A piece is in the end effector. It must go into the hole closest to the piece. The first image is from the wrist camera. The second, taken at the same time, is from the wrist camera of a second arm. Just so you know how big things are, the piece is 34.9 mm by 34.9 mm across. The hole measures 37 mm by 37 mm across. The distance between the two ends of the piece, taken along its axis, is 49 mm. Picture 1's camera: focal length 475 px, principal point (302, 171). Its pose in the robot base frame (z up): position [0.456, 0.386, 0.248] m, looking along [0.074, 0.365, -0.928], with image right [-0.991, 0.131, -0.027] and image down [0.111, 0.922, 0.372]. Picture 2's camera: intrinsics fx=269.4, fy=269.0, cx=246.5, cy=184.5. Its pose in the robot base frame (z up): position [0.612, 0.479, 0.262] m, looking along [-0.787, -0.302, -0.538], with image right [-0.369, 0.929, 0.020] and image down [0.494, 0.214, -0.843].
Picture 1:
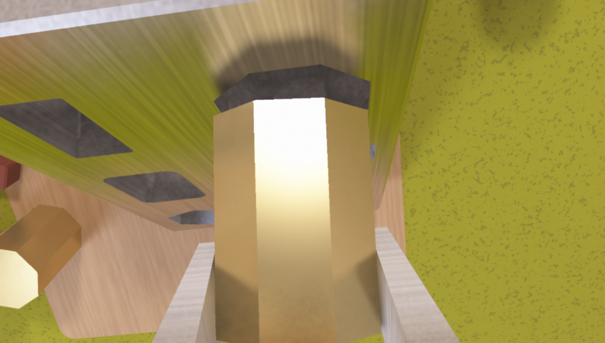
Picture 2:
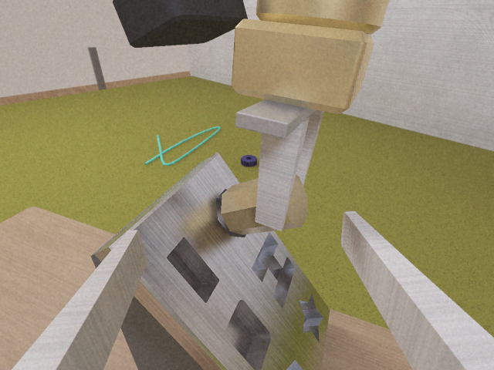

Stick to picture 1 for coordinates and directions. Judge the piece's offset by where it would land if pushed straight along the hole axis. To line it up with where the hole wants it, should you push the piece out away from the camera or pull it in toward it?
Push out

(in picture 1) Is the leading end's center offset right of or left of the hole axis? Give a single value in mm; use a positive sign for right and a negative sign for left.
-1.2

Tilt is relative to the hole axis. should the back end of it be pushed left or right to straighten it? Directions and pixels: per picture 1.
right

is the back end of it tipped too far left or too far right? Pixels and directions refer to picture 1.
left

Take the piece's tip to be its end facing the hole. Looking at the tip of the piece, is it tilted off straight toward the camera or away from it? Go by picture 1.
Toward

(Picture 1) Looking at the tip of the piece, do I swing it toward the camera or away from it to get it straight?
Away

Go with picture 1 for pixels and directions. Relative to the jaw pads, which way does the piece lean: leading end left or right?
right

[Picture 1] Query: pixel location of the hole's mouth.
(294, 105)

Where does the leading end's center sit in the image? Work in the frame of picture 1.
(291, 121)

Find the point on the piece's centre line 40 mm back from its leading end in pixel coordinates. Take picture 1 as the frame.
(297, 291)

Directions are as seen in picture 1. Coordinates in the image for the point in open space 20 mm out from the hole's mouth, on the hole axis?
(301, 182)

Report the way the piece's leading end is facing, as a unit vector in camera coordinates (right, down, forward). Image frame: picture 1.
[-0.04, -0.99, 0.15]

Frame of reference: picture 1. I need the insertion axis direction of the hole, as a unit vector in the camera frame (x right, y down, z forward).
[-0.09, -0.95, 0.29]

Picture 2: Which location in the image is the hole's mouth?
(234, 213)

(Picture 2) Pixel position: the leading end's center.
(237, 210)

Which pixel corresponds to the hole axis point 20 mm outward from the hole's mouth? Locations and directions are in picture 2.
(254, 204)

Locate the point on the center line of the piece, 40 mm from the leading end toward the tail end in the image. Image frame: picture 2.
(283, 200)

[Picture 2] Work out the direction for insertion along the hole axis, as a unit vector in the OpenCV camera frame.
[-0.74, 0.35, 0.57]

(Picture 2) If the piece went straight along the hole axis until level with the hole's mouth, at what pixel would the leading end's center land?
(232, 212)

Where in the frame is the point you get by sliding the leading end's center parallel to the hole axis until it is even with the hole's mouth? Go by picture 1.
(289, 102)
